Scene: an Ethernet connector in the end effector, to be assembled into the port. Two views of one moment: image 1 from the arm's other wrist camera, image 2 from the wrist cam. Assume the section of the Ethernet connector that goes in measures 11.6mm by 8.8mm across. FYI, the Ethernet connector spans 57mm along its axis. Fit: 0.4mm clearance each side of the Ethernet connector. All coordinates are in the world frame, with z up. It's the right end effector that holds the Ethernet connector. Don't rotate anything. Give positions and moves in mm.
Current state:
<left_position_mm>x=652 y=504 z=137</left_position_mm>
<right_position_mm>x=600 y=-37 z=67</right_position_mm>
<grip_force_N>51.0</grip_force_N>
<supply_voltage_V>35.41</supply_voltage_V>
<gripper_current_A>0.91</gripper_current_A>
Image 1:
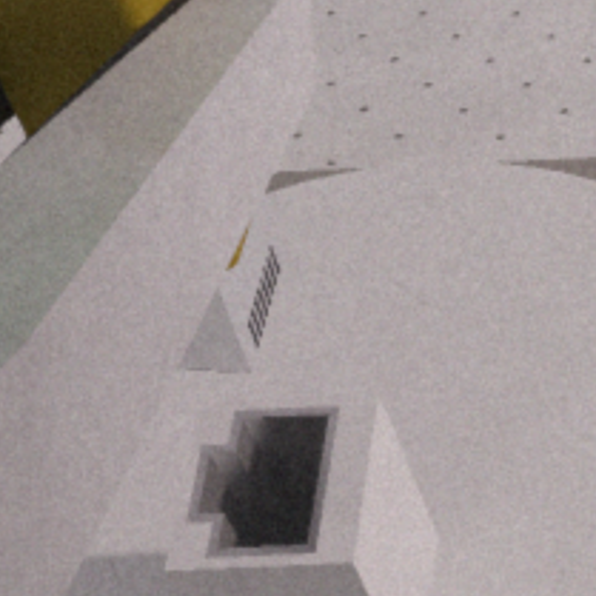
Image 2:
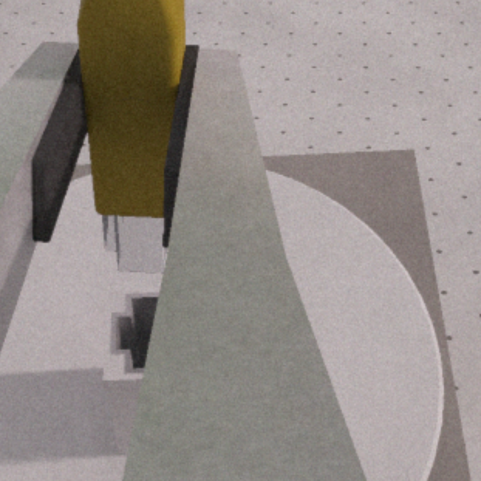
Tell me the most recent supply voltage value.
35.41 V
